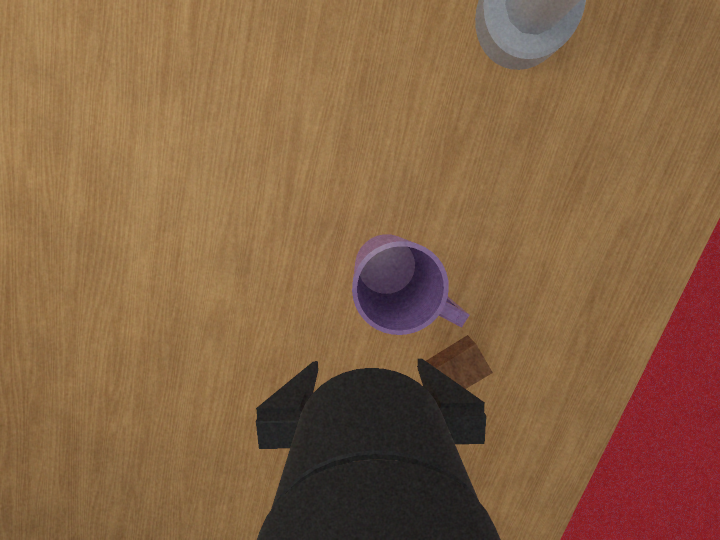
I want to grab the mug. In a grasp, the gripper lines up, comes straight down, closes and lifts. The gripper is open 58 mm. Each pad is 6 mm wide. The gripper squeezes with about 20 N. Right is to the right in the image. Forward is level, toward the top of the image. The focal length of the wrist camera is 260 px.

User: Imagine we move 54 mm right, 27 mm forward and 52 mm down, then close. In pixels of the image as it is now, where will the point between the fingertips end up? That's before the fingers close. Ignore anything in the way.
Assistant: [437, 295]

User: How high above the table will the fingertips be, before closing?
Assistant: 94 mm

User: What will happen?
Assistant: It's held firmly, and lifts cleanly.

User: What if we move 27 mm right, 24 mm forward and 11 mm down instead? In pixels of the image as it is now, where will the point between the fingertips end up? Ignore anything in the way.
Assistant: [412, 319]

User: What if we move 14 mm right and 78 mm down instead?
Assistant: [381, 316]

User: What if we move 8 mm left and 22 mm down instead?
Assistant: [354, 346]

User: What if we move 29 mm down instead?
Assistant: [366, 341]
